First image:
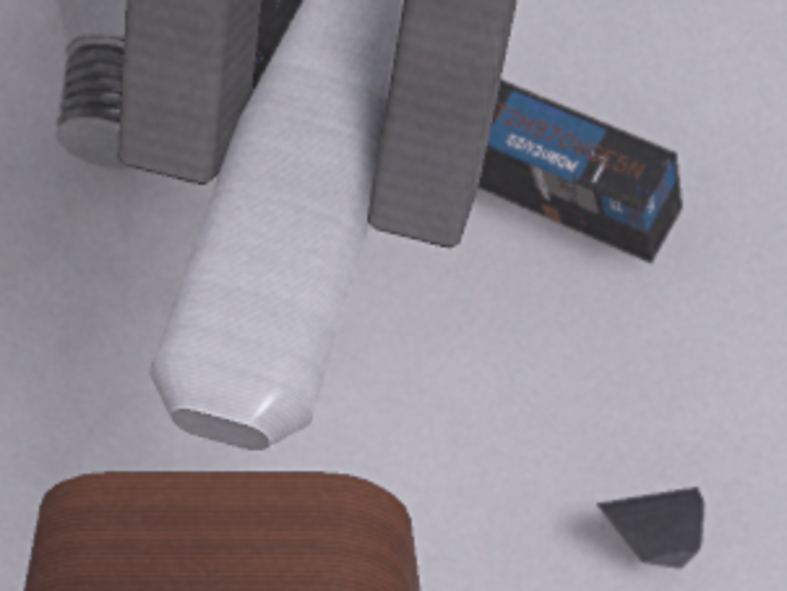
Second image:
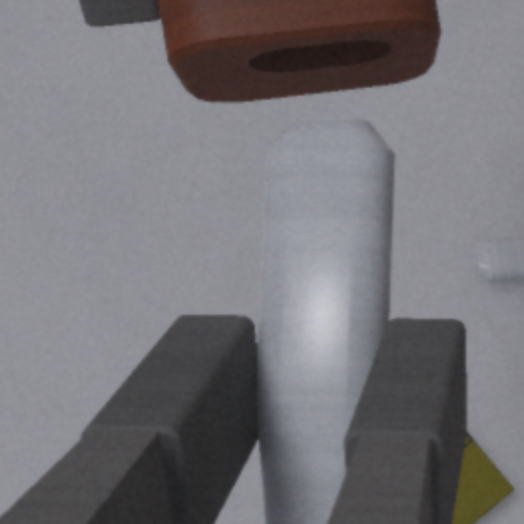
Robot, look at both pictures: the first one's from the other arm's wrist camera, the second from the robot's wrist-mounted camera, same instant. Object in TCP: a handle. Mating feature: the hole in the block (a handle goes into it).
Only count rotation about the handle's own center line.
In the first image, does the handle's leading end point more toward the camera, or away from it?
Toward
